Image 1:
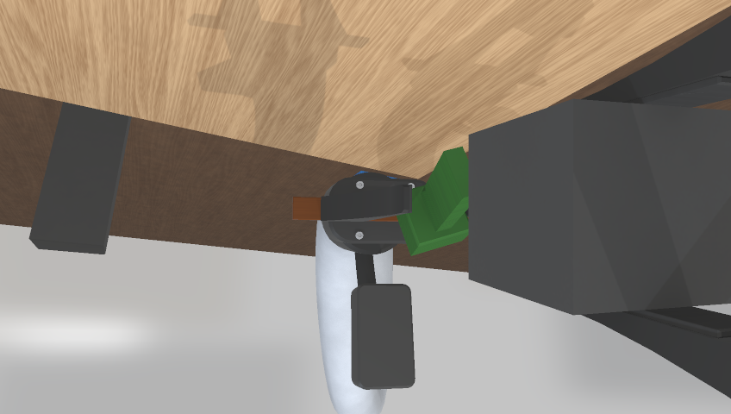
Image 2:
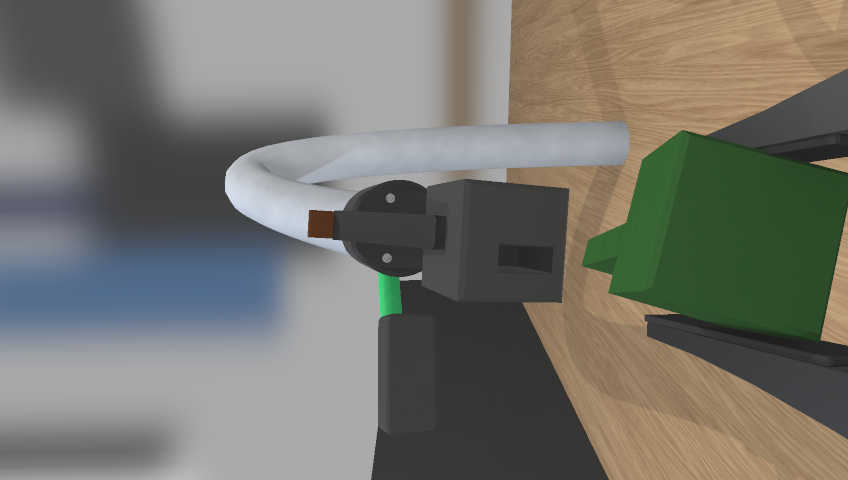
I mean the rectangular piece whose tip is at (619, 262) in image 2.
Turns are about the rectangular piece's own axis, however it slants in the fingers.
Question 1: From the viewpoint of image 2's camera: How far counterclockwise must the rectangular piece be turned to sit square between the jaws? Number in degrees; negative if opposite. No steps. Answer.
15
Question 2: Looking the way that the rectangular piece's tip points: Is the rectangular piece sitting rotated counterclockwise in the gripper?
no
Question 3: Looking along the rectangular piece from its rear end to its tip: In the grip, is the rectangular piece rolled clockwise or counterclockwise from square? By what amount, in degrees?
clockwise, 15 degrees
